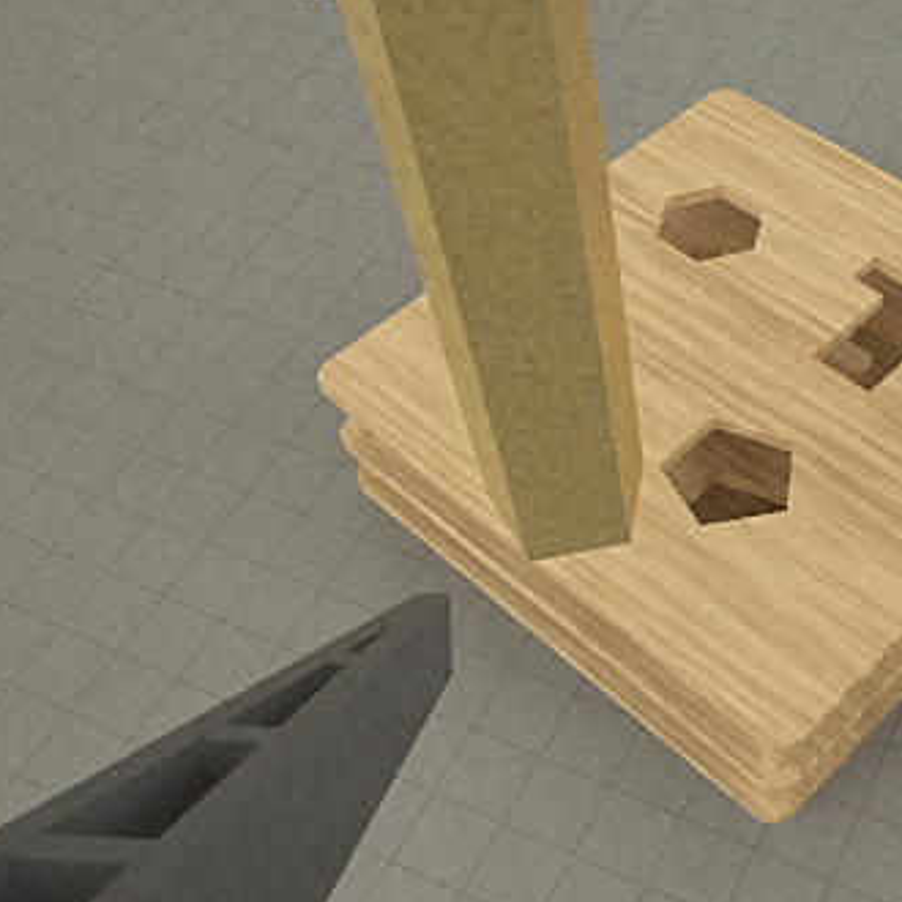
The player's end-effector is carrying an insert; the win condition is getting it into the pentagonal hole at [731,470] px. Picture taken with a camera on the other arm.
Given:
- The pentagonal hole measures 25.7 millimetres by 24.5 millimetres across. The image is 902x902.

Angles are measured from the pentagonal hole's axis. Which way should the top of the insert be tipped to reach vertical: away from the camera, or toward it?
toward

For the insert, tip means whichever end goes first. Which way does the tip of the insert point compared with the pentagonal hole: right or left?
Right

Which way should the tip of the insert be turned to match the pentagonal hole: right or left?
Left

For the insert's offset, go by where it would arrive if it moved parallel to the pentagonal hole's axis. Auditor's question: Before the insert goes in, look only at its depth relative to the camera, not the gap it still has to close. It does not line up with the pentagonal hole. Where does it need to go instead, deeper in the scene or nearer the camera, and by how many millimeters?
Deeper in the scene, 27.2 mm

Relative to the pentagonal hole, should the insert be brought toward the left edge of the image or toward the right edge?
It should be brought toward the right edge.

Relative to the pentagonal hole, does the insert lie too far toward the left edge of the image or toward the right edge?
It lies too far toward the left edge.
